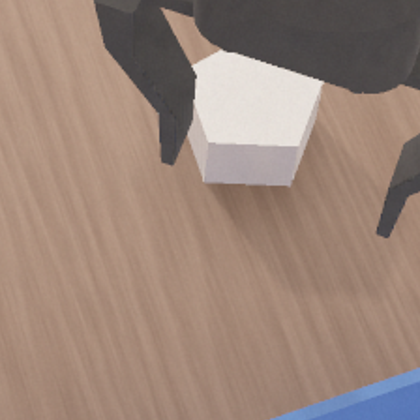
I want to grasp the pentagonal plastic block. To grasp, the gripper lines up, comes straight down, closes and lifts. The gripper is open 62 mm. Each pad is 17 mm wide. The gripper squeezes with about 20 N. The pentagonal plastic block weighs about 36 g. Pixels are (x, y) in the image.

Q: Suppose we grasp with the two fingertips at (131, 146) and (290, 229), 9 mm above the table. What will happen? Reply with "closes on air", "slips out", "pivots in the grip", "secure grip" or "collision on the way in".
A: slips out
